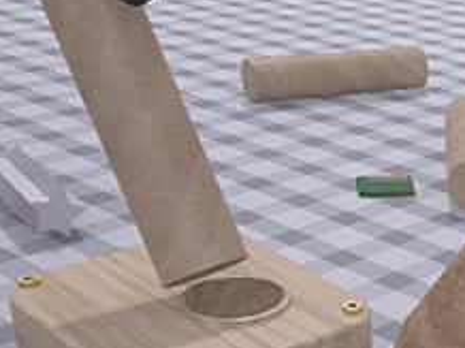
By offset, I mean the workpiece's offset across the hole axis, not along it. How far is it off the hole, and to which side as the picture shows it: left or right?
5.1 mm to the left

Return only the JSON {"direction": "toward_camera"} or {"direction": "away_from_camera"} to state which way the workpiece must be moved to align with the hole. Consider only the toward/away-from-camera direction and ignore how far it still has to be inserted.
{"direction": "toward_camera"}

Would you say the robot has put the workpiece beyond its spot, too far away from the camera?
Yes

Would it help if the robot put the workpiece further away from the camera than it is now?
No

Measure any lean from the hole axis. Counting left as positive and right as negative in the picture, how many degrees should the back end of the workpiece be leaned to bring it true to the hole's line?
-17°

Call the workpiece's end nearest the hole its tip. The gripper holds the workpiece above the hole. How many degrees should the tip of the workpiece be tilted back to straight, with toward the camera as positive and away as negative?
-29°

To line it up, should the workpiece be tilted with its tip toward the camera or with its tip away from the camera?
Tilt it 29° with its tip away from the camera.
